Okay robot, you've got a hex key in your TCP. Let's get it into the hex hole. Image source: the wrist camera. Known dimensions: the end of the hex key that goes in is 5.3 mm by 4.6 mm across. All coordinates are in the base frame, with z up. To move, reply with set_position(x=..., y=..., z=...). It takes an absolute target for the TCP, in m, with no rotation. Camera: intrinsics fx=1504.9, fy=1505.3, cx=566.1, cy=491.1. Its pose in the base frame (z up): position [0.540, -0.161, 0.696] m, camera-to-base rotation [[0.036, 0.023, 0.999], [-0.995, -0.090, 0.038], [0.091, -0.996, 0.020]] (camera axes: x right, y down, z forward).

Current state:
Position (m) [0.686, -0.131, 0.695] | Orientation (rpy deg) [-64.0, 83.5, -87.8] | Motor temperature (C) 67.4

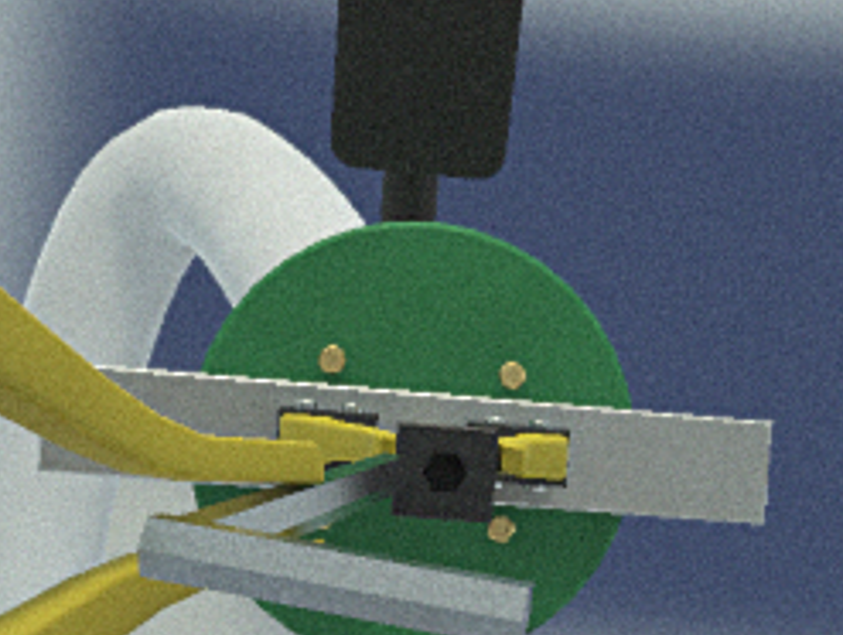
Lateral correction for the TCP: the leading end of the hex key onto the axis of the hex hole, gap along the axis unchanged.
set_position(x=0.687, y=-0.137, z=0.696)
